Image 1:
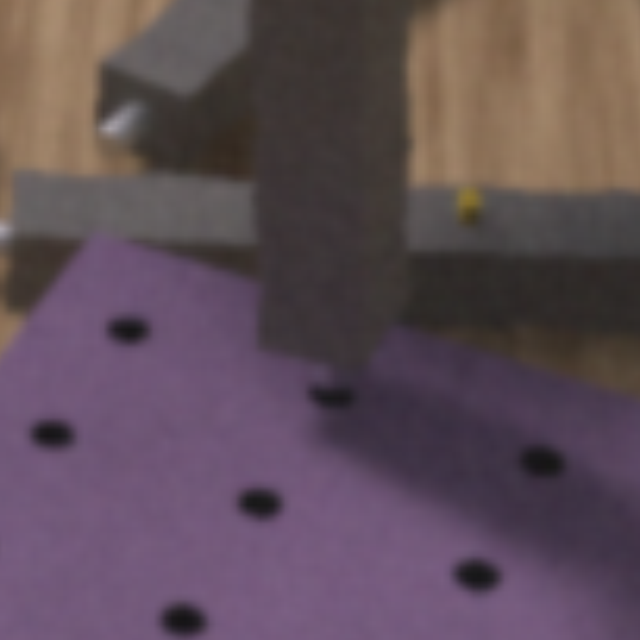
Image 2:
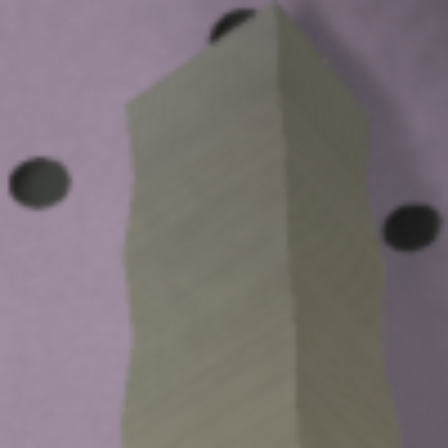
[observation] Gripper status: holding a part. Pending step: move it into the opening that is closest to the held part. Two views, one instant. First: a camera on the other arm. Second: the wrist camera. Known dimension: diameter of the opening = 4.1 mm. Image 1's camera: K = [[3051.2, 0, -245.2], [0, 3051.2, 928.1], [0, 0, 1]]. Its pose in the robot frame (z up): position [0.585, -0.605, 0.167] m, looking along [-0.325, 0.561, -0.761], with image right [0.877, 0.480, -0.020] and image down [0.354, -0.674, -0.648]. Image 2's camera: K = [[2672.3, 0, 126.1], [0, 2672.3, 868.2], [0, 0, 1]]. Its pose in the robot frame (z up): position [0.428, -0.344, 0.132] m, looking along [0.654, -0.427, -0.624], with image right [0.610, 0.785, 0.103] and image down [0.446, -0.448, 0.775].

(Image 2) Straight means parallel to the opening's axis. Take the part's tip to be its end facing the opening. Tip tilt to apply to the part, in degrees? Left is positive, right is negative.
+5°

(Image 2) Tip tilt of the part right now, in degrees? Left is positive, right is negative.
-5°

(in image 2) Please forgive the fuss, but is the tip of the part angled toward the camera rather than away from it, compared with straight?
No

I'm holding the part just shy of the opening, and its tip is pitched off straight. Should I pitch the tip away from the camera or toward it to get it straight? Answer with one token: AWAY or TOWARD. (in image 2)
TOWARD
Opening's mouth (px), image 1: (331, 394)
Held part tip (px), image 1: (333, 376)
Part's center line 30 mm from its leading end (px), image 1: (332, 98)
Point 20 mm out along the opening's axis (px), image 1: (359, 215)
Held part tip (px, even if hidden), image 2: (245, 56)
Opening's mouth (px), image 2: (241, 37)
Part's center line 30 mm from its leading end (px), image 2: (257, 339)
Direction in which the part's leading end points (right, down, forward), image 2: [0.01, -0.74, 0.67]
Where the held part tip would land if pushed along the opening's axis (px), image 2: (241, 37)
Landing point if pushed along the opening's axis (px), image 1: (330, 394)
